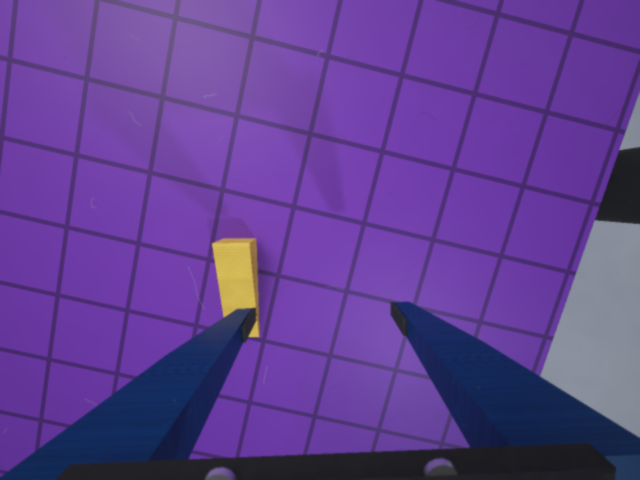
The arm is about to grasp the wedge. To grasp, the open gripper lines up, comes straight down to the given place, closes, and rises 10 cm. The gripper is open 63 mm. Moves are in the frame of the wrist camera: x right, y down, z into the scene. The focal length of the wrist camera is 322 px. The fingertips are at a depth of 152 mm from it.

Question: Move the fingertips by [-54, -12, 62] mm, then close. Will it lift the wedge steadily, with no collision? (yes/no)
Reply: yes

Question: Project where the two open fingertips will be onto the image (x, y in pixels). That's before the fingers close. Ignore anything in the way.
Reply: [192, 274] and [287, 270]

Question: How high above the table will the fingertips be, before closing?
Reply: 11 mm
